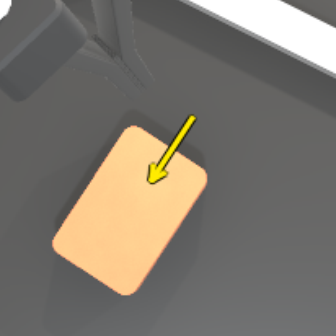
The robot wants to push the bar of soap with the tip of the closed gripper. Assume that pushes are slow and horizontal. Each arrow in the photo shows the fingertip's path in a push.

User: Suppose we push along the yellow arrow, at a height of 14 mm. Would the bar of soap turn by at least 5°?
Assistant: No
